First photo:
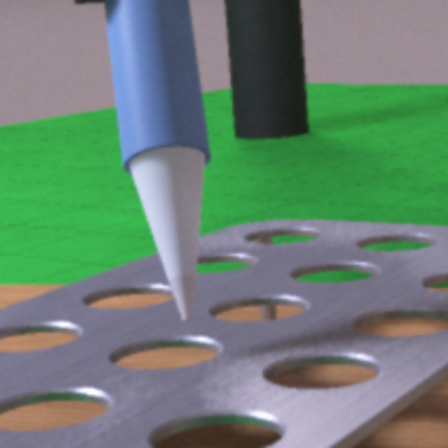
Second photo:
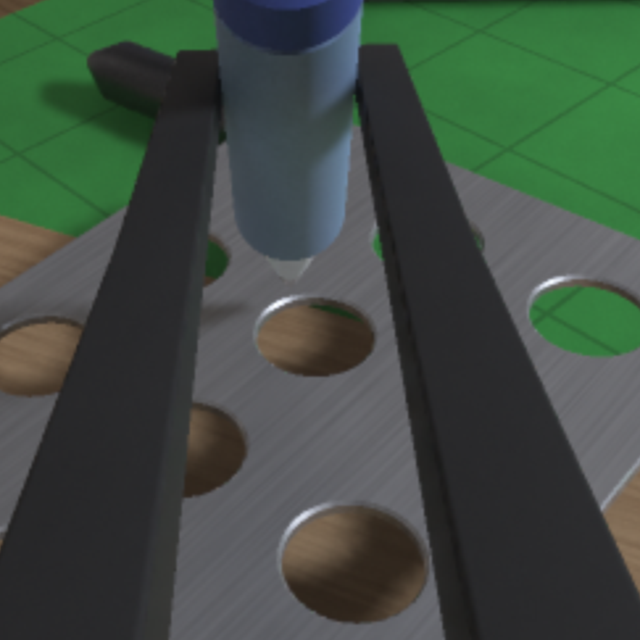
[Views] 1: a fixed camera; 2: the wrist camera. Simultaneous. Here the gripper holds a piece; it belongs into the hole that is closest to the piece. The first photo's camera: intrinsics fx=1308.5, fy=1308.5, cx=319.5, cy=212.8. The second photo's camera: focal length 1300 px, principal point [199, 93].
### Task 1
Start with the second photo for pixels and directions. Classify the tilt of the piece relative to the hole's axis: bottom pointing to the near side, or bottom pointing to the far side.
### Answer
Far side
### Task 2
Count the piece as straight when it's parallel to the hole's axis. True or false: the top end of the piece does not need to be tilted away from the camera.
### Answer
False
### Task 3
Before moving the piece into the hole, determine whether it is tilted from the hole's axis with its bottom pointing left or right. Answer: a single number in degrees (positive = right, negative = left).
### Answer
-1
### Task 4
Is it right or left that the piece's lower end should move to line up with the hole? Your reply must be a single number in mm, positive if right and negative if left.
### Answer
4.2
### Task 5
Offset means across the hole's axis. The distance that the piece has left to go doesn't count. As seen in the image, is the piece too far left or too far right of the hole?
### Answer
Too far left
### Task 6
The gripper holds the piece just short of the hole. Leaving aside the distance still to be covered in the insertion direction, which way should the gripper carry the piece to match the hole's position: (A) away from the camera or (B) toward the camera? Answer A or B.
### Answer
B
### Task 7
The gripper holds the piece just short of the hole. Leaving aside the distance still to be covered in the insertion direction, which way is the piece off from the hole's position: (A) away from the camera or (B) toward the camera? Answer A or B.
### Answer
A
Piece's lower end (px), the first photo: [187, 320]
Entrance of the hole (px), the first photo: [166, 352]
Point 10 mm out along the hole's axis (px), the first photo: [162, 301]
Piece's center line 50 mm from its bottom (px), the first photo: [156, 80]
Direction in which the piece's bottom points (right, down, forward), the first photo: [0.16, 0.93, -0.33]
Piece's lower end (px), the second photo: [289, 282]
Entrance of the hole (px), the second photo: [314, 333]
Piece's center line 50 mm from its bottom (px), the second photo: [288, 159]
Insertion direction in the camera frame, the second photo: [0.06, 0.86, 0.51]
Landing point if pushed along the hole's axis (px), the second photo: [290, 314]
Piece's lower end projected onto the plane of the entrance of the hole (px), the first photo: [190, 357]
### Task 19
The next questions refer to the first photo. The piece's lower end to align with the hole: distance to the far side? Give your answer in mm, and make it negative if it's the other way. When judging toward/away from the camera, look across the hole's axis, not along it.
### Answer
5.0
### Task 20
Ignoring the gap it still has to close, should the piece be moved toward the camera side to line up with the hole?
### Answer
No
